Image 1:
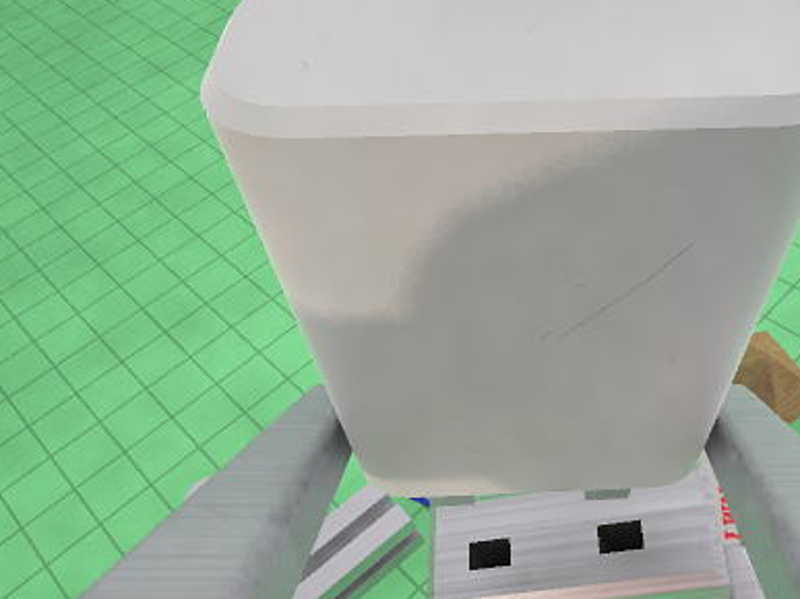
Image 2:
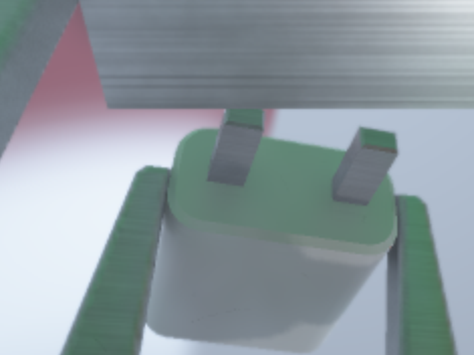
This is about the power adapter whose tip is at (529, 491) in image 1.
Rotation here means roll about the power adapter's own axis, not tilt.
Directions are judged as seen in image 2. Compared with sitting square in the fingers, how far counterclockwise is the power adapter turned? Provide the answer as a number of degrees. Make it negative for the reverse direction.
-3
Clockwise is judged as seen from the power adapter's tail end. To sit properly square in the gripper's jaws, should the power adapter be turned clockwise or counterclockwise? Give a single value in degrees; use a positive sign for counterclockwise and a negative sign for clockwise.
-3
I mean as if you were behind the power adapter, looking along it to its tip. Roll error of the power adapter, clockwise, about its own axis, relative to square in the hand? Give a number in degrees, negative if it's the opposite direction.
-3
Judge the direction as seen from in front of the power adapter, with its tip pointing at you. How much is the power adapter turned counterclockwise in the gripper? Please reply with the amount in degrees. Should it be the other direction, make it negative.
-3
